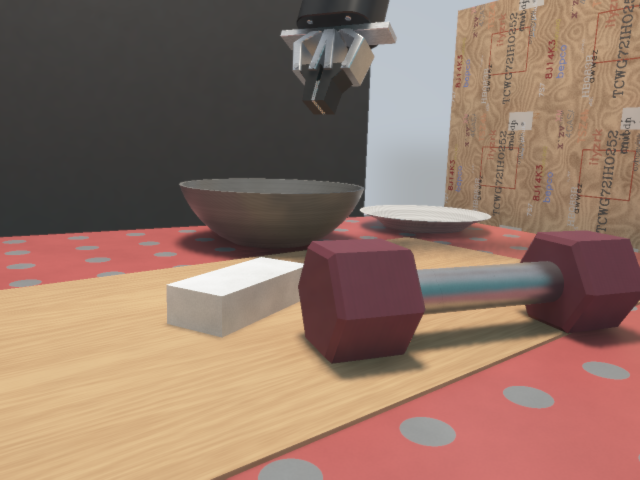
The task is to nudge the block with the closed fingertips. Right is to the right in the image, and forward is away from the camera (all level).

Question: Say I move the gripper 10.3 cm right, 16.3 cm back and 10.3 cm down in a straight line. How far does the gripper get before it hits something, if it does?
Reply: About 19.1 cm
